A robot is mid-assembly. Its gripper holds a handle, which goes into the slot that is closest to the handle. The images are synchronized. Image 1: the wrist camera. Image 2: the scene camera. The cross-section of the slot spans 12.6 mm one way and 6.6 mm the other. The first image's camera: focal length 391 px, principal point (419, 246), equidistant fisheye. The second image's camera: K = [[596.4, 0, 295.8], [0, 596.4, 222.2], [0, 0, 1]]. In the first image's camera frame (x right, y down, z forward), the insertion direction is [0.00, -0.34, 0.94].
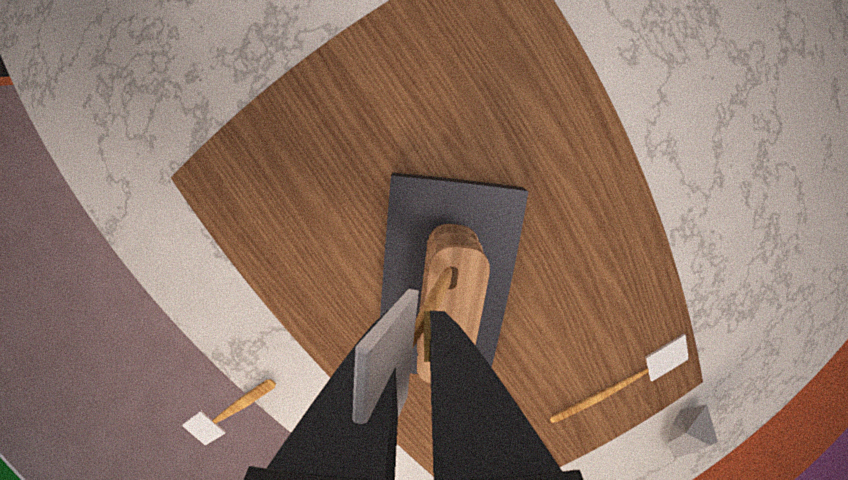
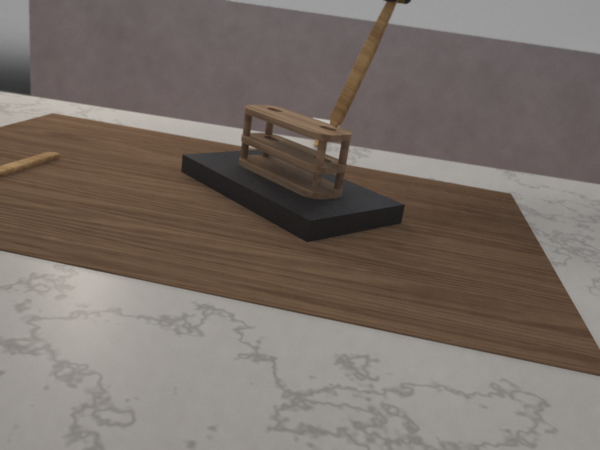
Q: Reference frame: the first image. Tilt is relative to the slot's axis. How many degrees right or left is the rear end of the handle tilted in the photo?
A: 8° left.

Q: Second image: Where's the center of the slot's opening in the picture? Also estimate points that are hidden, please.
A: (327, 128)

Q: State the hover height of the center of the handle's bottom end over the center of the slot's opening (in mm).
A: 2.2 mm

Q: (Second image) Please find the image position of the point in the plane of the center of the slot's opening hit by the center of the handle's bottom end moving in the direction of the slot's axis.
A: (332, 129)

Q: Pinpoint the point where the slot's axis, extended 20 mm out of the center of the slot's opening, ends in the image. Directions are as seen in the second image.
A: (333, 94)

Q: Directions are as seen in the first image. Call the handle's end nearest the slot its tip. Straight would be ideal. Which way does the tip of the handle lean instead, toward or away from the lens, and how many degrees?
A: Away from the lens, 14°

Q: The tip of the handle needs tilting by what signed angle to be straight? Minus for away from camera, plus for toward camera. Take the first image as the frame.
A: +14°

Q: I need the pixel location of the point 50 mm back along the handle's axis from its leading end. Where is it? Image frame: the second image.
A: (370, 46)

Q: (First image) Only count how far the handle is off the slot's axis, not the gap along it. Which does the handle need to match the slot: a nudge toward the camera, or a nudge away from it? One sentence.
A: It needs a nudge away from the camera.

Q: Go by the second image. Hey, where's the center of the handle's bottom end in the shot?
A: (333, 125)

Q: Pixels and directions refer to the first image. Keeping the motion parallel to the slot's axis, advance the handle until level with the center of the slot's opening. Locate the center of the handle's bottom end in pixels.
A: (448, 273)

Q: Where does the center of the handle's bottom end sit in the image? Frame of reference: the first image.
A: (448, 275)

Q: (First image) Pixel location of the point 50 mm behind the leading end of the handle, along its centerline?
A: (433, 302)

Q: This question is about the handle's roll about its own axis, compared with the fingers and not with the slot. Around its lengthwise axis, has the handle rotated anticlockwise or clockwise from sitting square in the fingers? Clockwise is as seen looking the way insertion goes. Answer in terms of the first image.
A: Clockwise

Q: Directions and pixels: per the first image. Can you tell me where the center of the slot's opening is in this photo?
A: (451, 278)
